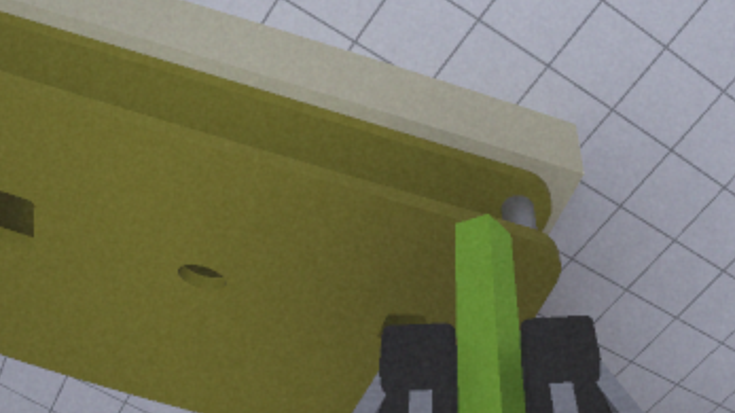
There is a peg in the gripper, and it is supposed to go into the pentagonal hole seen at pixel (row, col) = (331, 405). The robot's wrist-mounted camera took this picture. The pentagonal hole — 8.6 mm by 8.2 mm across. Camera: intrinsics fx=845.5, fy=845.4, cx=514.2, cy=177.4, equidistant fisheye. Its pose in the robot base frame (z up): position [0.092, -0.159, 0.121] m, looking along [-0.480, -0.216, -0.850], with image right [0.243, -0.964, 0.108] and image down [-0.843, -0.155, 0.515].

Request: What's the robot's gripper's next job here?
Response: Roll the peg 24° clockwise, as seen from its tail end. Shift the peg 10.3 mm to the left and 22.8 mm away from the viewer. Then push it straight in.
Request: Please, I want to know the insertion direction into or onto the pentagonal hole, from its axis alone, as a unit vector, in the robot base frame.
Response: [0.11, -0.02, -0.99]
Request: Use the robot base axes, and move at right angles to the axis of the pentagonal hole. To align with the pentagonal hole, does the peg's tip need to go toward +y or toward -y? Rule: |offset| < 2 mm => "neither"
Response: +y
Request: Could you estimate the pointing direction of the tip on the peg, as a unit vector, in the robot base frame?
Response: [0.11, -0.02, -0.99]
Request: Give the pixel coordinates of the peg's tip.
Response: (480, 236)
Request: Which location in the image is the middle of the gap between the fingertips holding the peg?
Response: (488, 348)
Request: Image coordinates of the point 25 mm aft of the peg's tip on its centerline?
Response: (488, 390)
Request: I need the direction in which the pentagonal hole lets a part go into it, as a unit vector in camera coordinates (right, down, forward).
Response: [-0.06, -0.61, 0.79]
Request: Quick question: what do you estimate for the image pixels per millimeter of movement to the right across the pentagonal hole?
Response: 6.7
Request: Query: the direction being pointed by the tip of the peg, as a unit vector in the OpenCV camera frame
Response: [-0.06, -0.61, 0.79]
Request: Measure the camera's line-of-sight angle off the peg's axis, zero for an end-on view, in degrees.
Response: 41°
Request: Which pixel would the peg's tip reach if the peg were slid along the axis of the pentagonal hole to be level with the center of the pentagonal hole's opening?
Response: (479, 215)
